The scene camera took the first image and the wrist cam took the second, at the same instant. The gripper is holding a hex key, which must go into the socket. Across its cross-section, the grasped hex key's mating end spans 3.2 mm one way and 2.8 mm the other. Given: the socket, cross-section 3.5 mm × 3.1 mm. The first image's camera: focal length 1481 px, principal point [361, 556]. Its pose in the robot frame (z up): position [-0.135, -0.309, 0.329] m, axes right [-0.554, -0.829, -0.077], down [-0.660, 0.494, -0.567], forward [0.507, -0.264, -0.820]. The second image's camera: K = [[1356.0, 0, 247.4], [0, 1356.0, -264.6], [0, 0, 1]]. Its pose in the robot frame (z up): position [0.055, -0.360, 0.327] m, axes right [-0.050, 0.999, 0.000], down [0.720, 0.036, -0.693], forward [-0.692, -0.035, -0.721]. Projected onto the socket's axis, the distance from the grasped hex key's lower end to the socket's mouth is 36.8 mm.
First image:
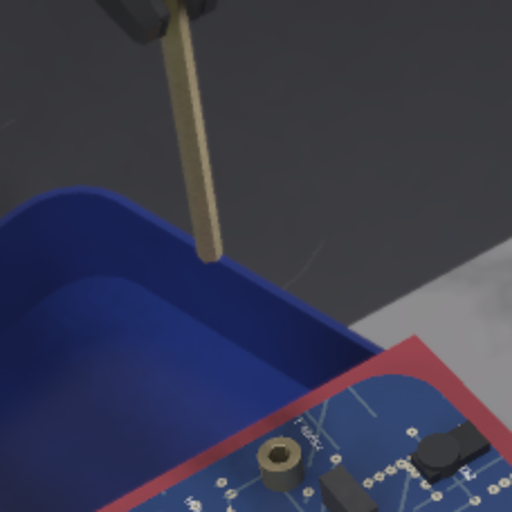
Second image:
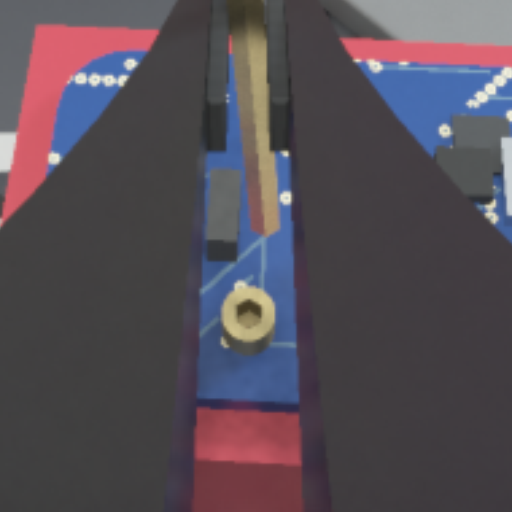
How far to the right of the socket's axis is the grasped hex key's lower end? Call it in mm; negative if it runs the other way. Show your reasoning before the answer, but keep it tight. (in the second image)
Tip at [265, 222], socket at [248, 313]
Gap along the axis ≈ 36.8 mm
Pushed straight in, it lands at [262, 357]
Its miss has a component of 14.5 px to the right
Scale that way ≈ 8.38 px/mm
Offset = 14.5 / 8.38 = 1.7 mm
So: 1.7

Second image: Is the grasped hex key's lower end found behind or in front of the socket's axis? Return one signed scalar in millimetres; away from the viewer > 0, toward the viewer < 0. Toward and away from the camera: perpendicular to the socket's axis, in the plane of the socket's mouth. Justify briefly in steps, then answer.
The second image: tip at [265, 222], socket at [248, 313]
The first image: tip at [210, 255], socket at [279, 454]
Let g be the gap along the axis, d the offset away from the second image's camera, and s the offset to the right in the second image
s ≈ 1.7 mm
In the second image it looks 8.2 mm out along the axis: 0.36 g + 0.93 d - 0.01 s = 8.2
In the first image it looks 26.4 mm out along the axis: 0.63 g - 0.7 d - 0.33 s = 26.4
Solving: g = 36.8 mm, d = -5.4 mm
So: -5.4

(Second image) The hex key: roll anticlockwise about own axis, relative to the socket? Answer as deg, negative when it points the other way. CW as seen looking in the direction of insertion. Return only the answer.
3

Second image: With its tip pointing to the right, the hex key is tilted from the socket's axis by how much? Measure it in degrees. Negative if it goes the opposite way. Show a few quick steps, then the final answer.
Tip at [265, 222]
30 mm back along its center line: [251, 65]
If it were straight, that would be at [268, 64]
The difference has a component of 17.3 px to the left
At about 12.12 px/mm, that's 17.3 / 12.12 = 1.4 mm
Its tail end leans asin(1.4 / 30) = 3° that way, so its tip points to the right
So: 3
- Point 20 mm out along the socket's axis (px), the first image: [261, 361]
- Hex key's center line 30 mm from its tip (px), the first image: [177, 50]
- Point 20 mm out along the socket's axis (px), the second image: [248, 243]
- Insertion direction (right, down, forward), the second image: [0.00, 0.69, 0.72]
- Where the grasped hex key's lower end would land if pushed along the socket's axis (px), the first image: [250, 438]
